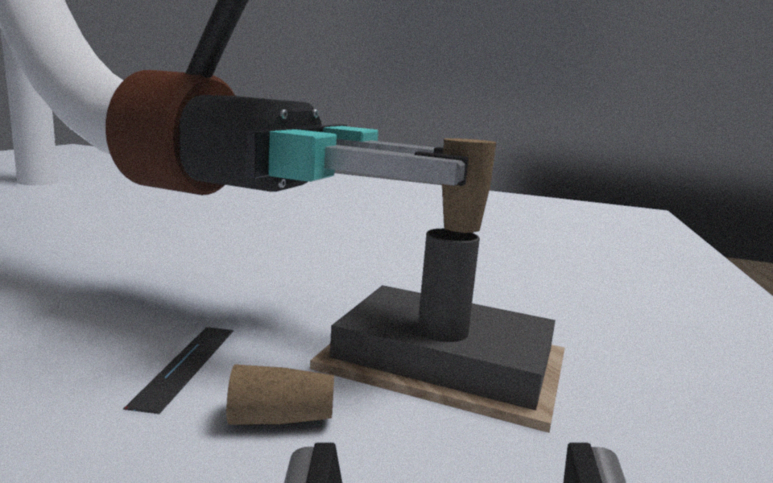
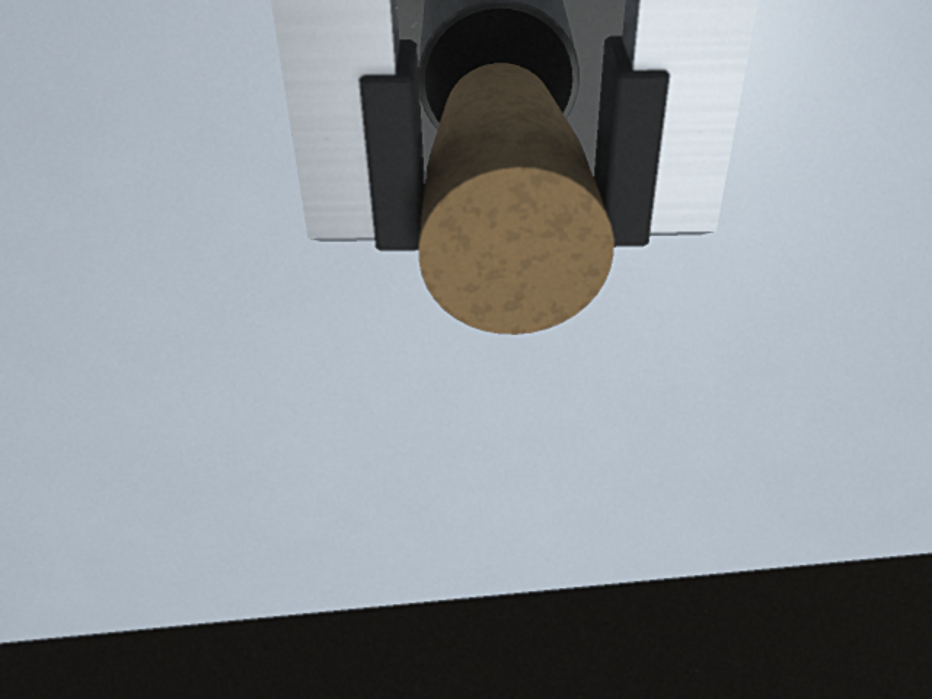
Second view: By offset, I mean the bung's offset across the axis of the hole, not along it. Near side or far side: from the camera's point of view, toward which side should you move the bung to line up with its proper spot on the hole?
Near side
